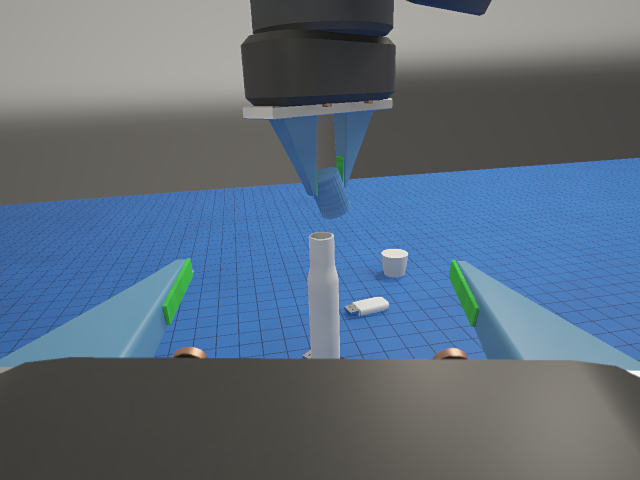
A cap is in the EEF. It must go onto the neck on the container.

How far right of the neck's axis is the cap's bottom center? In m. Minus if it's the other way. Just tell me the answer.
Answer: 0.010

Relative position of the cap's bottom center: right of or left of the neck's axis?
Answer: Right

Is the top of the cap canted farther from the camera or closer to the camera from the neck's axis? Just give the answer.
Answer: Closer

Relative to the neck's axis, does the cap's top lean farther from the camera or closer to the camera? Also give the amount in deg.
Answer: Closer, 12°

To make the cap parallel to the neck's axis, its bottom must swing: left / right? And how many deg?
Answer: Left, 18°

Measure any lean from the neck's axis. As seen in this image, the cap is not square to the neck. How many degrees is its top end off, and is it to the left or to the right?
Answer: 18 degrees, to the left

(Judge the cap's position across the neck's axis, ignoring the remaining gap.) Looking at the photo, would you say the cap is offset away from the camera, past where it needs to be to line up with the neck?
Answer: Yes

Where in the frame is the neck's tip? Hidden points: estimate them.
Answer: (321, 235)

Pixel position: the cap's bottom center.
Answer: (336, 210)

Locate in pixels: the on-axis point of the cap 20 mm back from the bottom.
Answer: (325, 182)

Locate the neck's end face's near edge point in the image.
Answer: (321, 239)

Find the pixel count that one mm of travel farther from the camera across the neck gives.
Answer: 0.5

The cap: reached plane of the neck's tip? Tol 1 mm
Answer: No

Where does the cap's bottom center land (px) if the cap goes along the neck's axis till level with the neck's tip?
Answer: (336, 228)

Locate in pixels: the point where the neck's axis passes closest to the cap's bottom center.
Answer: (320, 216)
